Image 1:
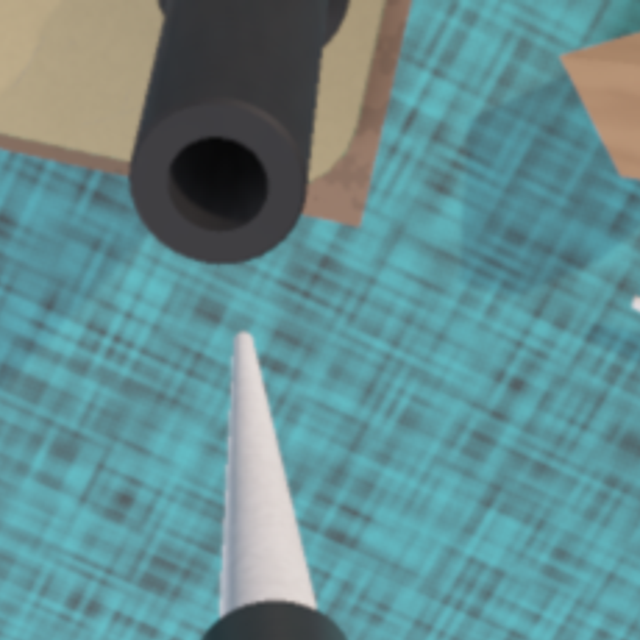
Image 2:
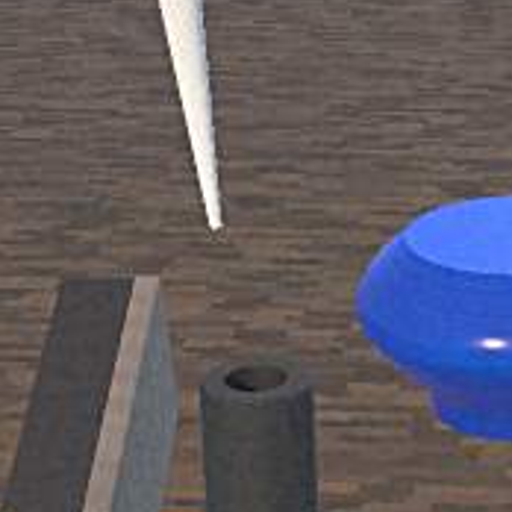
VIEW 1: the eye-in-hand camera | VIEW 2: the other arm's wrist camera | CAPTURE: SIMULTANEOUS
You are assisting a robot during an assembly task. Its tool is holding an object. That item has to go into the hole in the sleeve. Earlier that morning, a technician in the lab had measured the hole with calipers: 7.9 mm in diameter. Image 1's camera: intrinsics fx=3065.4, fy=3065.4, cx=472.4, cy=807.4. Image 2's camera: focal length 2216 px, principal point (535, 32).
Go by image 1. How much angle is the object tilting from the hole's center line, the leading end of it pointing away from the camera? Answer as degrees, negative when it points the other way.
1
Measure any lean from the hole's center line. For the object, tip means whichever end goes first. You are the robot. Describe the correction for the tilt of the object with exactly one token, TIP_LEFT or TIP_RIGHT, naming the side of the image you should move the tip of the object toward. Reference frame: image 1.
TIP_RIGHT
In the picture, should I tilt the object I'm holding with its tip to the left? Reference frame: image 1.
No
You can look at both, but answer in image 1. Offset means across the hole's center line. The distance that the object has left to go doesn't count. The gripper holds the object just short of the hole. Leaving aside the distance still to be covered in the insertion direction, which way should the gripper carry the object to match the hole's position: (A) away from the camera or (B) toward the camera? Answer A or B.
B
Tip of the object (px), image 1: (243, 341)
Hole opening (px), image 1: (217, 184)
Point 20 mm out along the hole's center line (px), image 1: (198, 295)
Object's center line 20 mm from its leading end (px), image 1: (254, 469)
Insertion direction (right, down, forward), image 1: [0.00, -0.57, 0.82]
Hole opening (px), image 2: (256, 378)
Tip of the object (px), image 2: (215, 225)
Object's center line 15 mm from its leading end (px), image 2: (197, 109)
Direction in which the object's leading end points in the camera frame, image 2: [0.10, 0.95, 0.30]
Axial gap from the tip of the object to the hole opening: 19.1 mm
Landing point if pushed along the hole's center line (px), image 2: (223, 370)
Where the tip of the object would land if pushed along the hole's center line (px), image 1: (258, 233)
